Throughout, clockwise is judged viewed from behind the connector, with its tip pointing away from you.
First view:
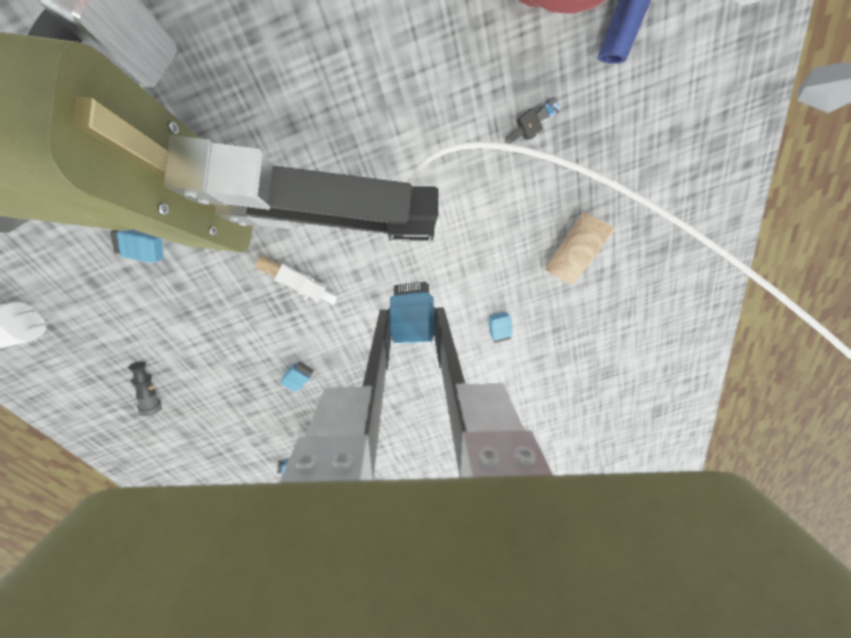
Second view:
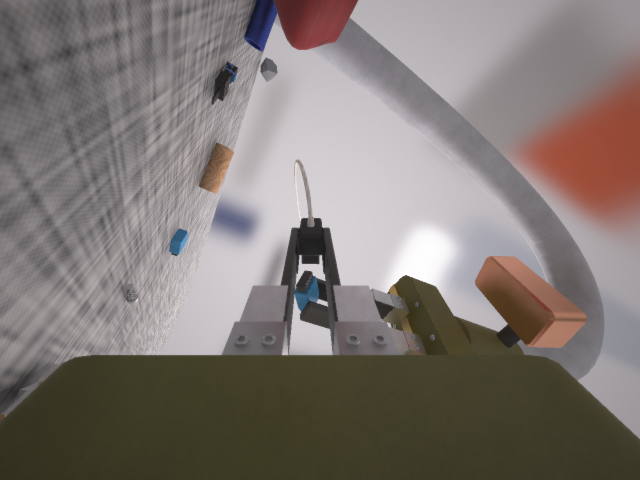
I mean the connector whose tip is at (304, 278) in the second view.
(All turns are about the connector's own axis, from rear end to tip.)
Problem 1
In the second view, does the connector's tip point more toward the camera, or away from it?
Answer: toward

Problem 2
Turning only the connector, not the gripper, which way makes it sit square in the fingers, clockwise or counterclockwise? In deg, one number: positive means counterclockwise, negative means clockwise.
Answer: -21
